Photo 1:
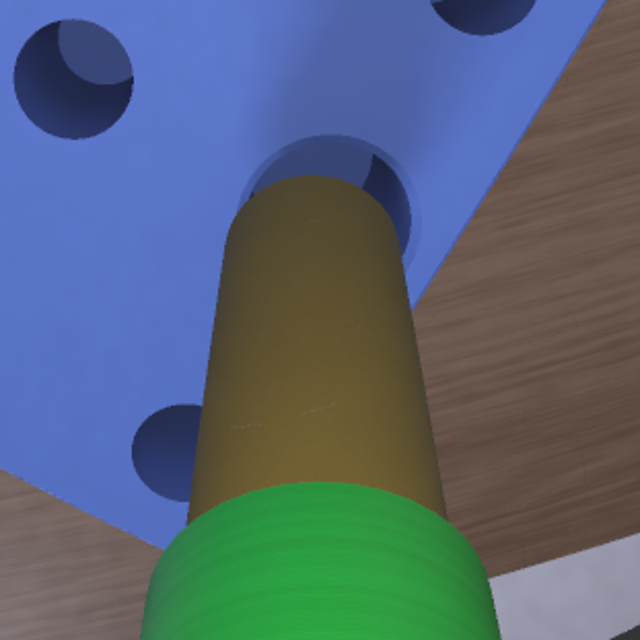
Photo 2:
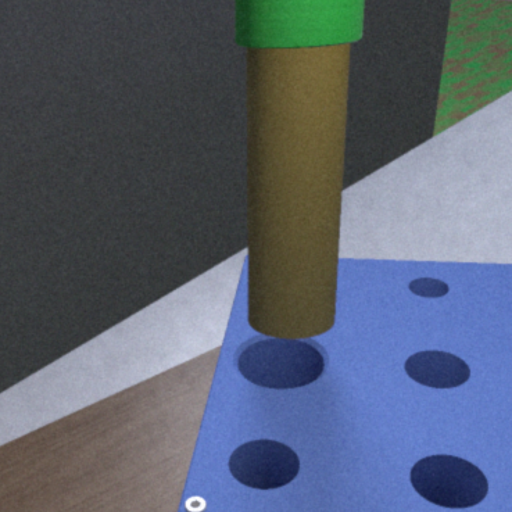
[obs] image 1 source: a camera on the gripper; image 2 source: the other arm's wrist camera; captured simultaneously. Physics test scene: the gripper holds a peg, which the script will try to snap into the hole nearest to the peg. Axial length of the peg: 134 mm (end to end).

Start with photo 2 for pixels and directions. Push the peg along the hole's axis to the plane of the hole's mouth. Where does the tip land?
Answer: (290, 354)

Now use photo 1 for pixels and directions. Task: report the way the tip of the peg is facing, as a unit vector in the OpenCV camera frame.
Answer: [-0.05, -0.31, 0.95]

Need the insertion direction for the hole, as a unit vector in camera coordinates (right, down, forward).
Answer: [-0.12, -0.18, 0.98]

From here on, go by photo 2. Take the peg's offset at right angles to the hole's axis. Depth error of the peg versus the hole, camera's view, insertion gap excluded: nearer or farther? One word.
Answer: farther

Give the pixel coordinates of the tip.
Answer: (291, 319)

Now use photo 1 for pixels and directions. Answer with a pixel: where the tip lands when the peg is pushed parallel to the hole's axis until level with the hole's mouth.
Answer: (305, 231)

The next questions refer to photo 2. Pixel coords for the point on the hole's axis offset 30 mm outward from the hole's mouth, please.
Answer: (281, 290)

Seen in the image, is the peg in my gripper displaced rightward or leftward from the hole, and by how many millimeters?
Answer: Rightward, 3.5 mm

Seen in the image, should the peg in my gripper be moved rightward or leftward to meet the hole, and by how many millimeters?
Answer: Leftward, 3.5 mm

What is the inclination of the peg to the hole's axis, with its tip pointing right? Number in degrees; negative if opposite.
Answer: -0.2

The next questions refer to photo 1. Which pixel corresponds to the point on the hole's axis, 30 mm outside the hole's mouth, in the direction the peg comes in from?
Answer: (345, 275)

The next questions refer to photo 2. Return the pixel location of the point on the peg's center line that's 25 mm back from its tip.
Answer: (292, 254)

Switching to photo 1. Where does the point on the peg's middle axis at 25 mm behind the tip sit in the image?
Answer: (313, 323)

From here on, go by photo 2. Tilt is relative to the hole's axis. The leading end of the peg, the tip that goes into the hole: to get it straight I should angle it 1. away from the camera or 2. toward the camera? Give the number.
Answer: 1

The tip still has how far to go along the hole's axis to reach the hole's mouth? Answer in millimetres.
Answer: 15.8 mm

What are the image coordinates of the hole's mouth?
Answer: (280, 359)

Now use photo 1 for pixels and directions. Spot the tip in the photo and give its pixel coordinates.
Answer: (312, 256)

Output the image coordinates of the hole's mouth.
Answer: (329, 226)

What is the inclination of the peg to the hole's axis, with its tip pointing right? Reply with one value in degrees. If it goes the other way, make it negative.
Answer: 5.8
